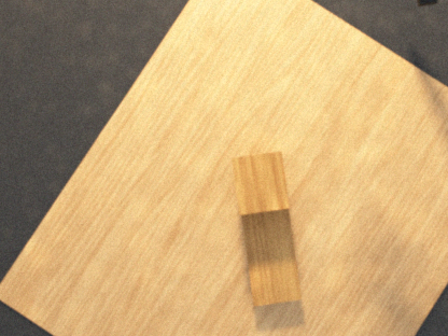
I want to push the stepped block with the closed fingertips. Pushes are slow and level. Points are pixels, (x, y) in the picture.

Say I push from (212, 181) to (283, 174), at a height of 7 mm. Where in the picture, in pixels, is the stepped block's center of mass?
(264, 210)

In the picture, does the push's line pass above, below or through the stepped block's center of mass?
Above it

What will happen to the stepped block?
It slides, and turns clockwise by about 35° (seen from above).
